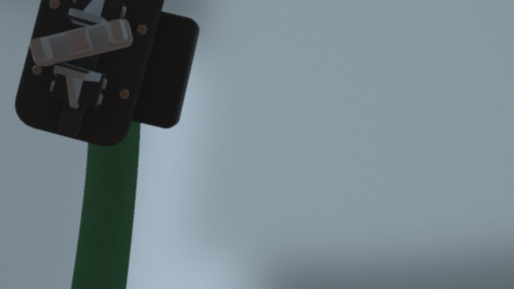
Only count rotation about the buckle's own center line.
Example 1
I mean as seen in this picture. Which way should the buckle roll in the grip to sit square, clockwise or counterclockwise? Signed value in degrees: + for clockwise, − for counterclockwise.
30
